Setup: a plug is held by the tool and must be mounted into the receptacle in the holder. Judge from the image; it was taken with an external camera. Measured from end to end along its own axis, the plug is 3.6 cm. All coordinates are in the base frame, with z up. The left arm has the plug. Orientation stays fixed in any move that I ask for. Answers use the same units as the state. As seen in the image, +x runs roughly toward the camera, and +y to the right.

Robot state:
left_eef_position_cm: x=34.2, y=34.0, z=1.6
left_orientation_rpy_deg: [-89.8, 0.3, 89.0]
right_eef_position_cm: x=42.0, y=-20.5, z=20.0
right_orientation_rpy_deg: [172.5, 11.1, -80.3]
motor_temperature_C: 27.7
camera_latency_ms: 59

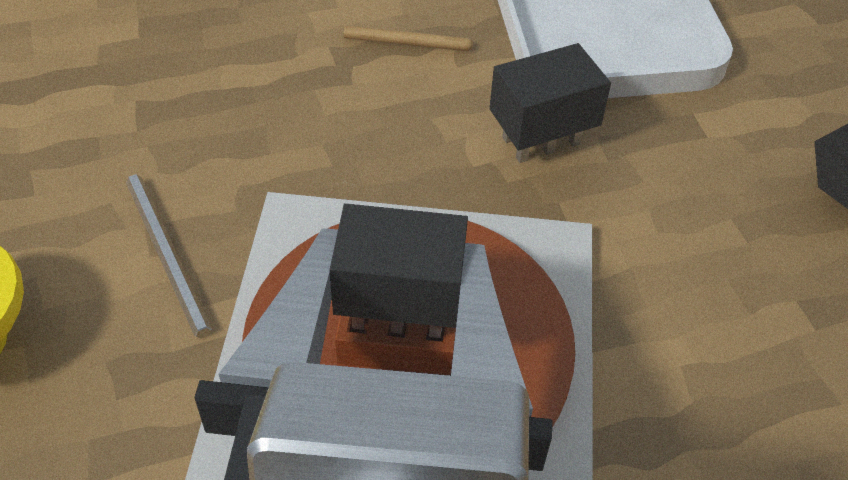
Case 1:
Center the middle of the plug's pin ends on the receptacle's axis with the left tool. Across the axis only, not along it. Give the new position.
x=34.2, y=34.0, z=1.6
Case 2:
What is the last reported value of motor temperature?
27.7 C
